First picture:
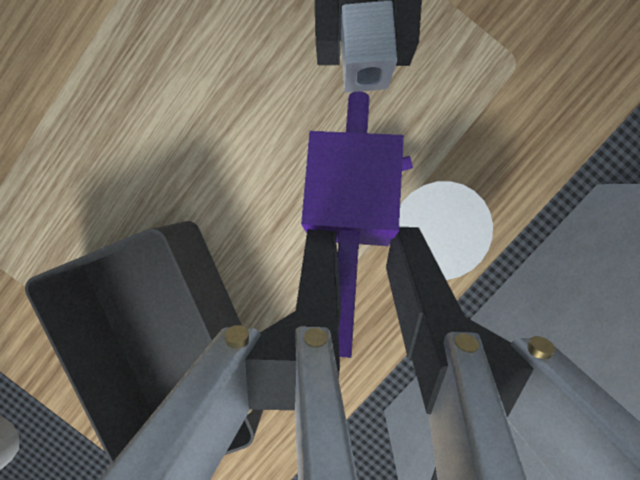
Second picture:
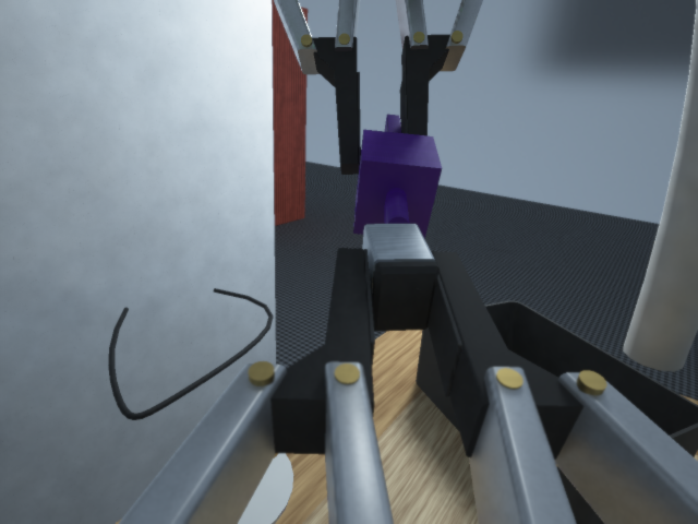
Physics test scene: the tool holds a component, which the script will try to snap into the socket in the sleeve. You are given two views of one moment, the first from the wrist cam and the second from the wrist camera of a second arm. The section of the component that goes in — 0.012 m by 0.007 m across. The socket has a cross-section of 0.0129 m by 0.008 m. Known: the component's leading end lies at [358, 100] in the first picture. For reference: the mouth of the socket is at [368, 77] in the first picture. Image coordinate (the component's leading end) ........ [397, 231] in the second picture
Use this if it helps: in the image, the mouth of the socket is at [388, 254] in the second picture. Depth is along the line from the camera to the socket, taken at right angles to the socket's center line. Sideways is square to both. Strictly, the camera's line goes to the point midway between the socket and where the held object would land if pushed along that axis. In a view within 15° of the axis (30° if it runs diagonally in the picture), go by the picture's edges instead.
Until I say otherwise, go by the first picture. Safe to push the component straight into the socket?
No. Swing the component's back end 7.6° to the right and 6.9° away from the viewer, pivoting on its tip. Twist it 2.1° clockwise, as seen from its back end. Move the component 3.9 mm to the right and 3.5 mm away from the viewer. Then push it straight in.
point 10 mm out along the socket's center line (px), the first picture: [371, 106]
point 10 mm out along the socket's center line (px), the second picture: [382, 238]
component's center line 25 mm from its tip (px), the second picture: [394, 193]
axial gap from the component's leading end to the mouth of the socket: 9.0 mm
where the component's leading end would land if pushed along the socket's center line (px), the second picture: [403, 245]
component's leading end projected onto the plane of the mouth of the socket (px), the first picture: [356, 74]

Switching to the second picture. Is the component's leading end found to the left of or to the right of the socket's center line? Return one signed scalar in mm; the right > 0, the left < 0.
5.1

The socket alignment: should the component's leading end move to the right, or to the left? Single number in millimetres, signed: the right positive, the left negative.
-5.1
